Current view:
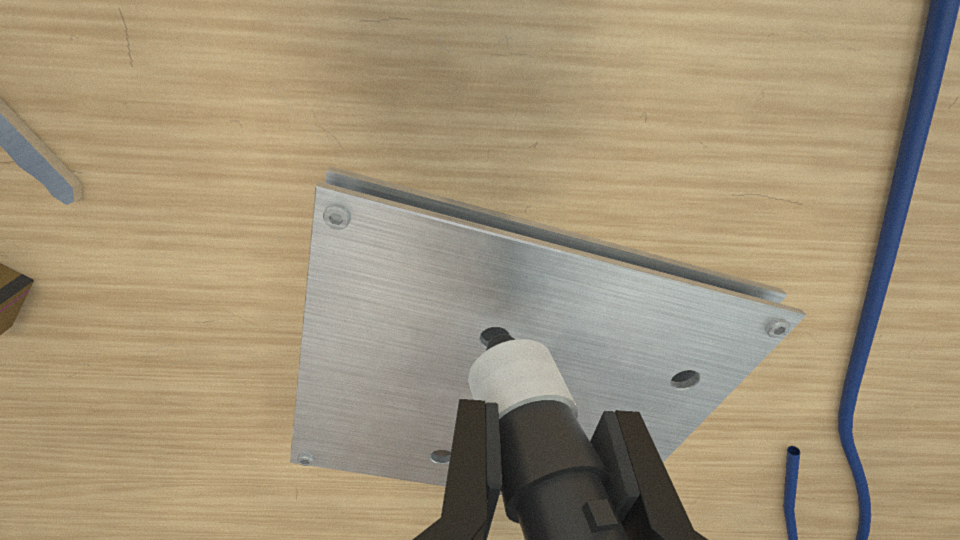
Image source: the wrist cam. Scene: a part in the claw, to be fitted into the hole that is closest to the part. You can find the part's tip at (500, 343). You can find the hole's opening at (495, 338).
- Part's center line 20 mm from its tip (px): (525, 410)
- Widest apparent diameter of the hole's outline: 30 px
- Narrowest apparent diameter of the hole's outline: 22 px
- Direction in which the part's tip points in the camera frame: [-0.24, -0.58, 0.78]
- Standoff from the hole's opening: 9 mm
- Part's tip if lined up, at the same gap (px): (496, 363)
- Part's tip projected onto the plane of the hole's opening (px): (498, 318)
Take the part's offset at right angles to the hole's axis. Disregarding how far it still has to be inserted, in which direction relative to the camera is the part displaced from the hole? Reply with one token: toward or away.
toward
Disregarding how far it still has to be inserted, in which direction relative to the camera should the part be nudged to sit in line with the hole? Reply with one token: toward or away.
away
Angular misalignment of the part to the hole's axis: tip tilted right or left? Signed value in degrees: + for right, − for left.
-13
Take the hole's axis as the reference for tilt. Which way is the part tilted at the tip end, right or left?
Left
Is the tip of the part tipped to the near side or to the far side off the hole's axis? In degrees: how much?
2 degrees to the near side
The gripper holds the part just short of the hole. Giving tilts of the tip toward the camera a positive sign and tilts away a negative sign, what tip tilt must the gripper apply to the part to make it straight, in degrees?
-2°
